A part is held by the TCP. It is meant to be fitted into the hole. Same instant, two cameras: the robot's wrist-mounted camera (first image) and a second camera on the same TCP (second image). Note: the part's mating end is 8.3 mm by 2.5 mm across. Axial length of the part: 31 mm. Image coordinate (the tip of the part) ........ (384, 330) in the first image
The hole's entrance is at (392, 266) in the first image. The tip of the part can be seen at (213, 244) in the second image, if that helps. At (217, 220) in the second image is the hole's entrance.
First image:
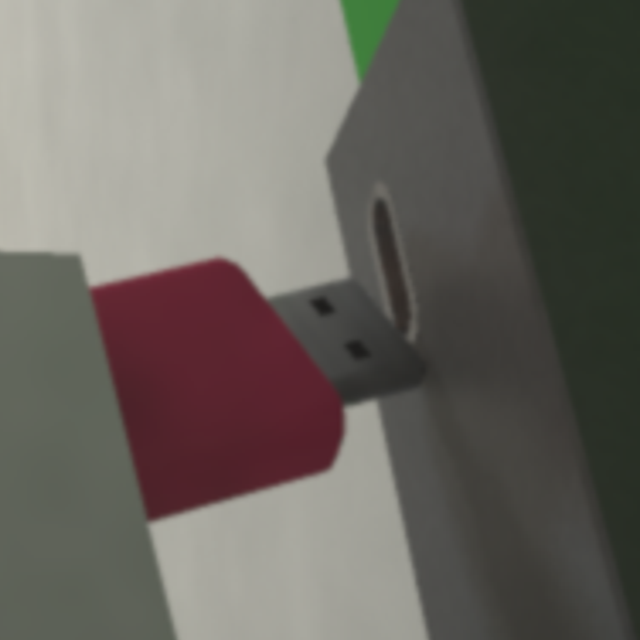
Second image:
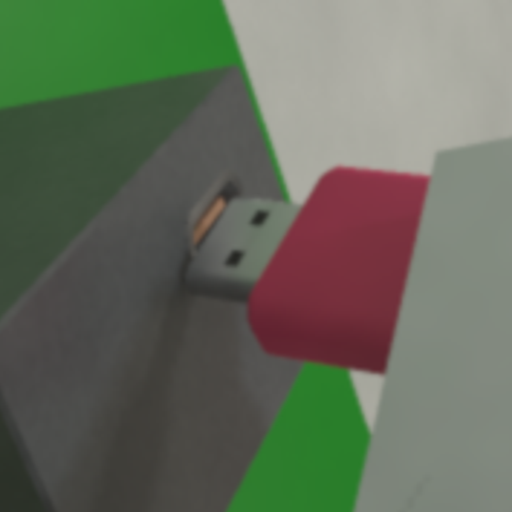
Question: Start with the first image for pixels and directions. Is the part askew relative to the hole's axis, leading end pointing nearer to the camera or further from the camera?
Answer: Further
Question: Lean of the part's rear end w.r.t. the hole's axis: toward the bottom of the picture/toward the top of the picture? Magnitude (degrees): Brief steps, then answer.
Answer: Leading end at (384, 330)
10 mm back along its center line: (230, 371)
If it were straight, that would be at (210, 340)
The difference has a component of 30.1 px toward the bottom of the picture
At about 18.05 px/mm, that's 30.1 / 18.05 = 1.7 mm
Its rear end leans asin(1.7 / 10) = 10° that way, so its leading end points toward the top of the picture
So: 10° down
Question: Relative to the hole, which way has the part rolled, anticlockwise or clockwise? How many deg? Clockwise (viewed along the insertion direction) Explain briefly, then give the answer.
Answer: Across its leading end, its midline runs from (346, 284) to (425, 380)
Matched to the hole, that would run from (353, 269) to (417, 394)
So it's rolled about 20° anticlockwise
So: 20° anticlockwise
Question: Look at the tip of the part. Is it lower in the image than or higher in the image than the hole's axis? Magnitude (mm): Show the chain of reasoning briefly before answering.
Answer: Leading end at (384, 330), hole at (392, 266)
Gap along the axis ≈ 1.3 mm
Pushed straight in, it lands at (406, 329)
Its miss has a component of 64.2 px toward the bottom of the picture
Scale that way ≈ 17.48 px/mm
Offset = 64.2 / 17.48 = 3.7 mm
So: 3.7 mm lower
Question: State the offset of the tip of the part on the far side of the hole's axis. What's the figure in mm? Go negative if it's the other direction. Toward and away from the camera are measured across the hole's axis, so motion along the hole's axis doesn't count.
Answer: -1.8
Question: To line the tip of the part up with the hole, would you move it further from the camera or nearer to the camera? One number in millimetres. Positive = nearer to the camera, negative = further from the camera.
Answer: -1.8
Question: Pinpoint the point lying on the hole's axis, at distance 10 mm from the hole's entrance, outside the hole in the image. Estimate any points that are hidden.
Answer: (221, 275)
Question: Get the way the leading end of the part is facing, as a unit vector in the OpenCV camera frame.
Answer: [0.93, -0.21, 0.31]
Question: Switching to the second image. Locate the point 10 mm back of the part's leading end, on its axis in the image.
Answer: (338, 262)
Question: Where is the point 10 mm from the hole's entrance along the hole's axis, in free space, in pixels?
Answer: (347, 200)
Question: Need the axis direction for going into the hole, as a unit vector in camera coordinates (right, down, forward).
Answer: [-0.95, 0.15, 0.27]
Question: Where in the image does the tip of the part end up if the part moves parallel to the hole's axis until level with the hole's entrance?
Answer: (197, 247)
